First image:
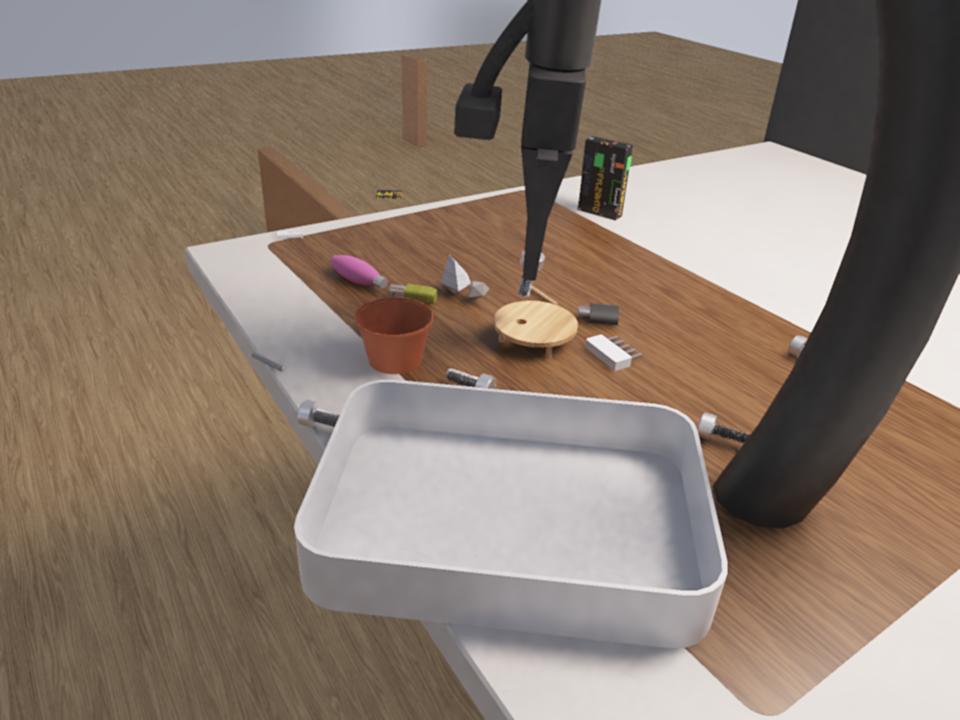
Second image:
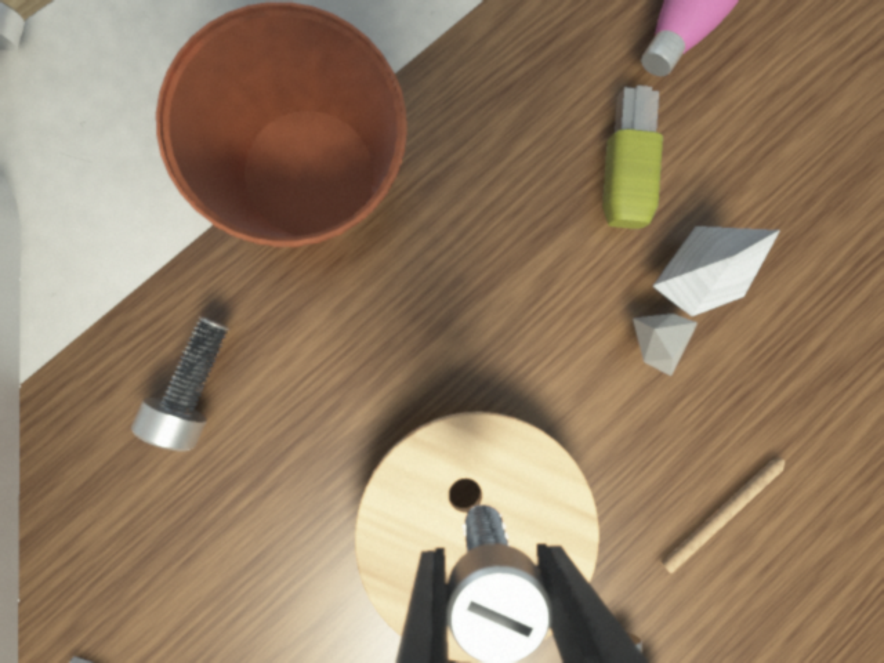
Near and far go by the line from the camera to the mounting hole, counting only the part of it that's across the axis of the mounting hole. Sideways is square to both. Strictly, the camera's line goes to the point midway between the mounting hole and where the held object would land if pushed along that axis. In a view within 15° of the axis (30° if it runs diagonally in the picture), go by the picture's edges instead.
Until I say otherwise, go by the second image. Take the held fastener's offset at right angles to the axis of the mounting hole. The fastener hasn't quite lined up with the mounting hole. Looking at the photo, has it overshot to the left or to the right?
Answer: It has overshot to the right.
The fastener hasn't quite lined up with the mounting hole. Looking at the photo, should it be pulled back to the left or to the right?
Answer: It should be pulled back to the left.
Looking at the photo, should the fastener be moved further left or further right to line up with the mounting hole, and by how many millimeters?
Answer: Further left, 1.3 mm
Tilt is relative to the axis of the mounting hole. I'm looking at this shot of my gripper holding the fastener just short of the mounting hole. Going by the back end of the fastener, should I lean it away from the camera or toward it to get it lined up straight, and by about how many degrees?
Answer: Toward the camera, 6°
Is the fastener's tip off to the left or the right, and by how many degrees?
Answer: The right, 7°
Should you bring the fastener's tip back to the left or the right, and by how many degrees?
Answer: The left, 7°
